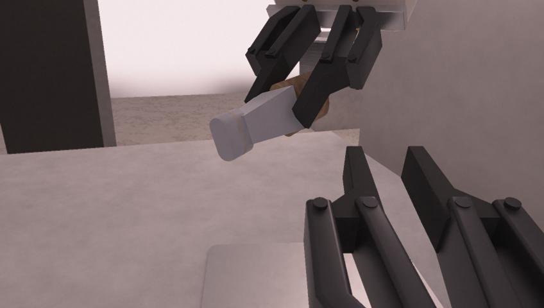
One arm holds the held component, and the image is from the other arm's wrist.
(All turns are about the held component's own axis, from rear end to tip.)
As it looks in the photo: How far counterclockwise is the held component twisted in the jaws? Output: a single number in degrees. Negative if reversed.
19
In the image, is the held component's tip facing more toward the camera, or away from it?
Toward
